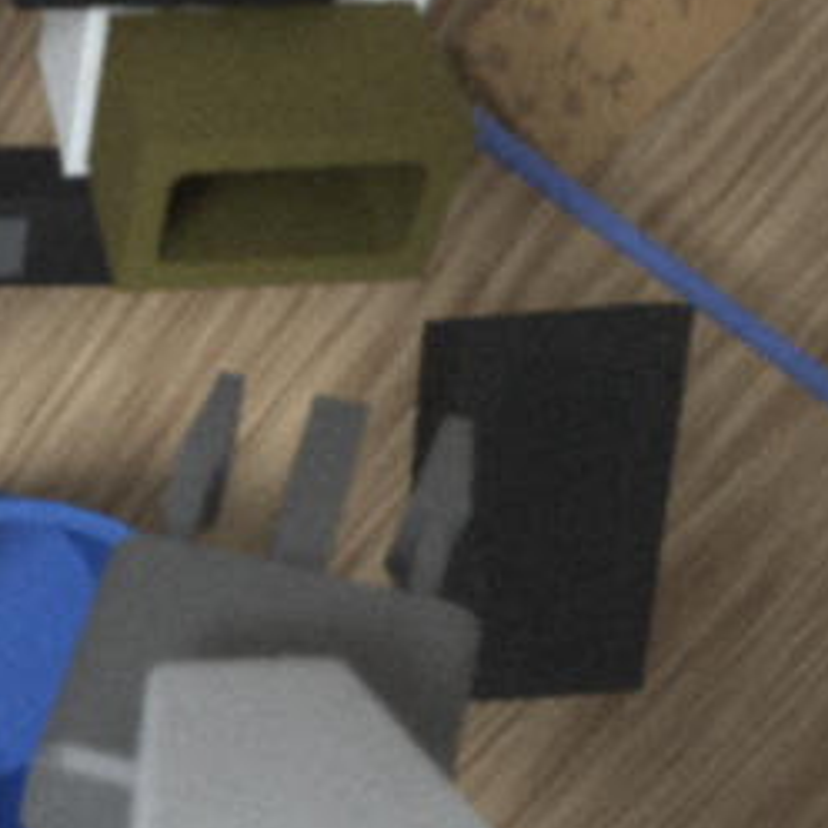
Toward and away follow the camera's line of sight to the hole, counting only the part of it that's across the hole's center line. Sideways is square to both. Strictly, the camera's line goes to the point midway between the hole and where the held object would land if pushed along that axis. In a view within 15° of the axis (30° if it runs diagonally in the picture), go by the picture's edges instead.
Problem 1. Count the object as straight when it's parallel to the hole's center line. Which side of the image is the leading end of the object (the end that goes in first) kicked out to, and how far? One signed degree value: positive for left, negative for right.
-19°
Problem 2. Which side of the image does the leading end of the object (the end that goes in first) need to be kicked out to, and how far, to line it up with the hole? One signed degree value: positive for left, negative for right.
19°
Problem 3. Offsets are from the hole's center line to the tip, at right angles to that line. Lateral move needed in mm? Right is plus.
2.5 mm
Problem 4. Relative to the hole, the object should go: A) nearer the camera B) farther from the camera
A
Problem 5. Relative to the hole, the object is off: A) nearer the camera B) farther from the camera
B
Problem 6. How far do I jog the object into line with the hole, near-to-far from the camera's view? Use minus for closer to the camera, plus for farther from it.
-1.3 mm
